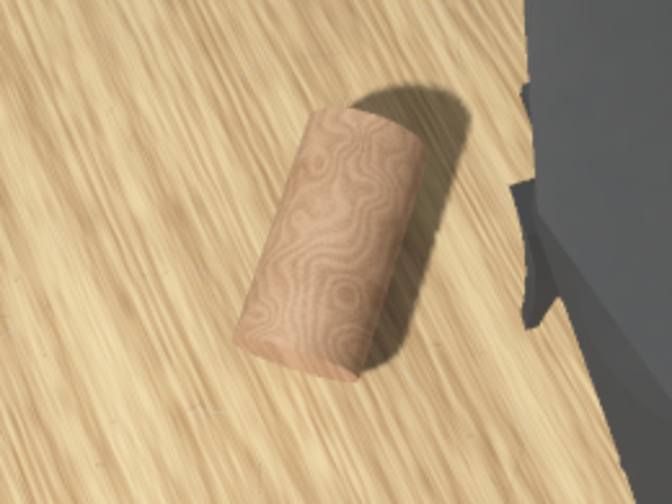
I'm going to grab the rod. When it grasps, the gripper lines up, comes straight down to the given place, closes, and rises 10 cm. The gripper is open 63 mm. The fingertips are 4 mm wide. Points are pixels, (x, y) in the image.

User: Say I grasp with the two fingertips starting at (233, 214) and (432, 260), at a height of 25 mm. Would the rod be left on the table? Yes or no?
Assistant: No
